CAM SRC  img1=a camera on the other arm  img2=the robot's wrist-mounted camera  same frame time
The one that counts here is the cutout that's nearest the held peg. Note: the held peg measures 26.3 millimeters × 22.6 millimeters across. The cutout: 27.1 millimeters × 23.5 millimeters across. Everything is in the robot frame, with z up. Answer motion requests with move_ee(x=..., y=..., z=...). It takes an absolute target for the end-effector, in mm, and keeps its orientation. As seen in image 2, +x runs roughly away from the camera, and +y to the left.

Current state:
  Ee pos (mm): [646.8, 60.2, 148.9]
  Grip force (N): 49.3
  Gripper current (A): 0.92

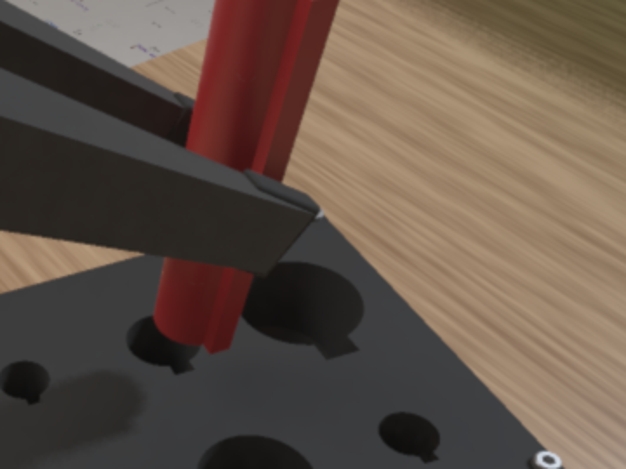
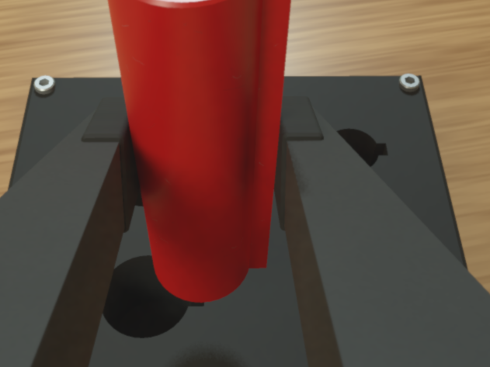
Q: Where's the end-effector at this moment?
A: [646.8, 60.2, 148.9]
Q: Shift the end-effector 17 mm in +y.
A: move_ee(x=646.8, y=77.2, z=148.9)
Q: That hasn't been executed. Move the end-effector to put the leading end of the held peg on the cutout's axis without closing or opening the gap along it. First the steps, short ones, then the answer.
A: Now at [646.8, 60.2, 148.9]
Move by [3.7, 15.1, 0.0]
x: 646.8 + 3.7 = 650.5
y: 60.2 + 15.1 = 75.3
z: 148.9 + 0.0 = 148.9
Final answer: move_ee(x=650.5, y=75.3, z=148.9)
